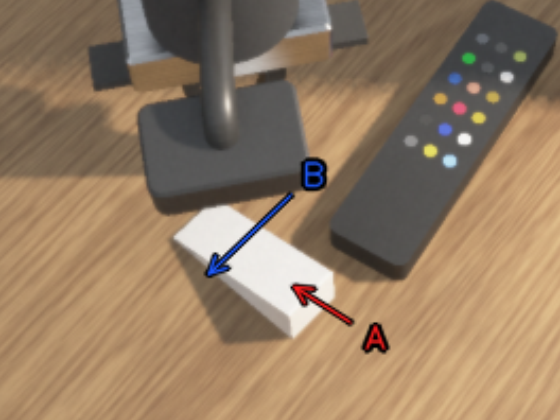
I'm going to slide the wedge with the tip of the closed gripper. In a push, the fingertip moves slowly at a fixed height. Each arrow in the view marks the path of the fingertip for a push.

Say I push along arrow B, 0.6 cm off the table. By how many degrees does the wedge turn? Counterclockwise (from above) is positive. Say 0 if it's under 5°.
51
